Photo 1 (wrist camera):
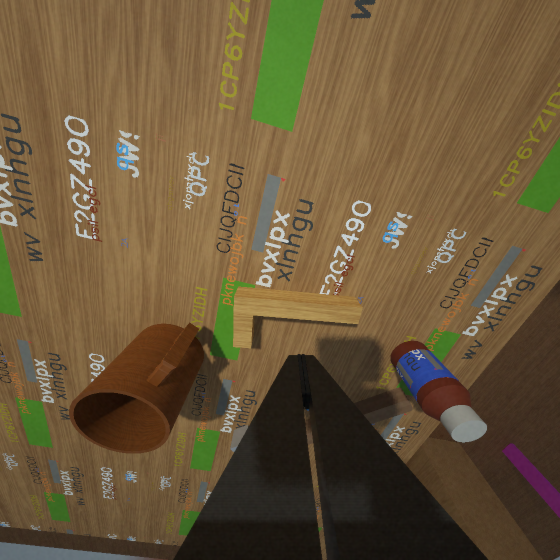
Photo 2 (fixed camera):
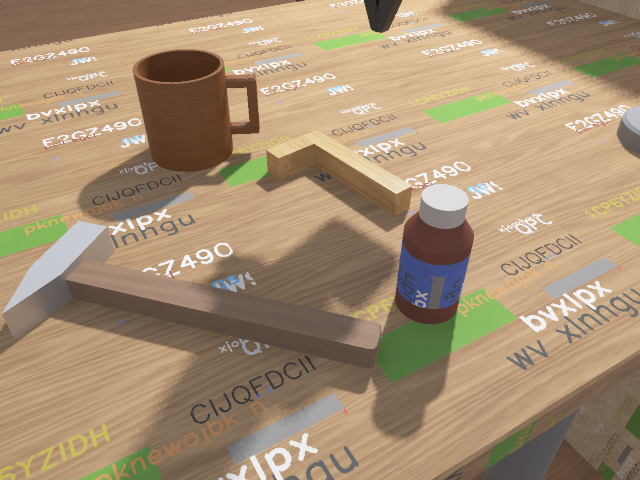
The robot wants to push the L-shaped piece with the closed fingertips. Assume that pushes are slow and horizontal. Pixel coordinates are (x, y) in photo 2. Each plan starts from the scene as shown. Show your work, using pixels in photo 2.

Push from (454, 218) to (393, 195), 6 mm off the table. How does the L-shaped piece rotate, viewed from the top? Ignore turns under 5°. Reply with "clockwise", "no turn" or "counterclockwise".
Center of mass: (337, 167)
Looking along the push, its line passes 2 mm left of the center of mass.
That leaves almost no lever to turn it.
Answer: no turn

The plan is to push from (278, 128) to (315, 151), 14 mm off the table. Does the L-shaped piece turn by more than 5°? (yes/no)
Center of mass: (337, 167)
The line of the push goes through the center of mass.
That leaves almost no lever to turn it.
Answer: no

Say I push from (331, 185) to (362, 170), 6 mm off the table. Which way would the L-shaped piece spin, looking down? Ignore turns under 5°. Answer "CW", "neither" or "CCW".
Center of mass: (337, 167)
Looking along the push, its line passes 13 mm right of the center of mass.
Pushing on the right turns it counterclockwise.
Answer: CCW

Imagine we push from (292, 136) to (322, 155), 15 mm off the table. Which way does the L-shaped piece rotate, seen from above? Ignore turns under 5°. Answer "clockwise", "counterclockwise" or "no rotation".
Center of mass: (337, 167)
The line of the push goes through the center of mass.
That leaves almost no lever to turn it.
Answer: no rotation
